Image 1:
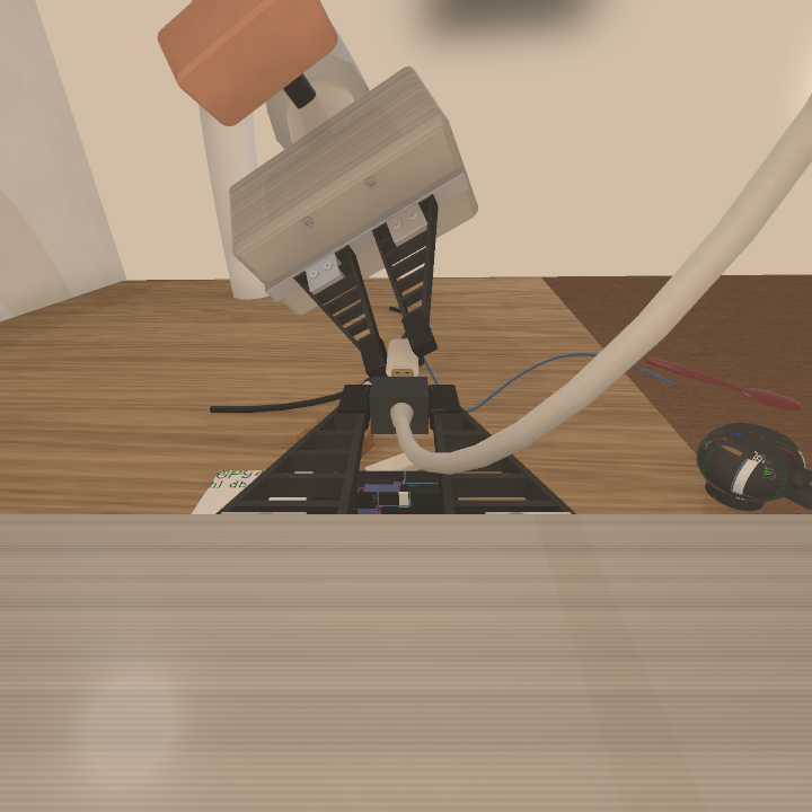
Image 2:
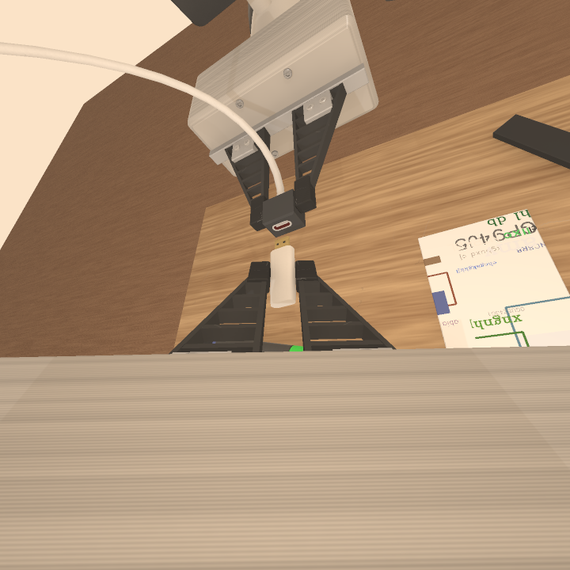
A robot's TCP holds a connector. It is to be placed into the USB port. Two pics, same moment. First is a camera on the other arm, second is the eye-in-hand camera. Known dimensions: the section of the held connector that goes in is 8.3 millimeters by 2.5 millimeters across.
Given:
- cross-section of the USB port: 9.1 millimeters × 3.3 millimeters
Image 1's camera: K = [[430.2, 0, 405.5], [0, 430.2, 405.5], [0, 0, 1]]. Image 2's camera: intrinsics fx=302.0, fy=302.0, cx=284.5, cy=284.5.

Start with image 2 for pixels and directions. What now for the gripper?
It's lined up and straight, so slide it straight in.
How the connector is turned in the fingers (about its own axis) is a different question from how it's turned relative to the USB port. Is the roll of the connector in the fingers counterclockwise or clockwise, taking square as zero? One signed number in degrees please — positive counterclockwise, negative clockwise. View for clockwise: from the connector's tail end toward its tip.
29
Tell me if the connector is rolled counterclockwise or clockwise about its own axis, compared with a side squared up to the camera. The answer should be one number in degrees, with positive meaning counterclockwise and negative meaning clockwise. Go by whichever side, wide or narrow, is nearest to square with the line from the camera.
30
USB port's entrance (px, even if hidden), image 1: (402,390)
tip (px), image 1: (402,379)
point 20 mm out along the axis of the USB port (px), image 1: (402,366)
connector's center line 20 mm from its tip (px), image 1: (402,358)
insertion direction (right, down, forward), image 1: [0.00, 0.47, -0.88]
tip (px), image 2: (282,239)
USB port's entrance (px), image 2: (281,225)
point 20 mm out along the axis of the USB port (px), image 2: (282,258)
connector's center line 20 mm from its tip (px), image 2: (282,273)
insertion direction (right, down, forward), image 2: [-0.02, -0.88, 0.48]
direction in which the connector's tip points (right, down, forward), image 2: [-0.02, -0.88, 0.48]
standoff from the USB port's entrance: 8.4 mm
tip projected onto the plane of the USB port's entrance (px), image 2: (281,225)
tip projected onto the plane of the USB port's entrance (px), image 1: (402,390)
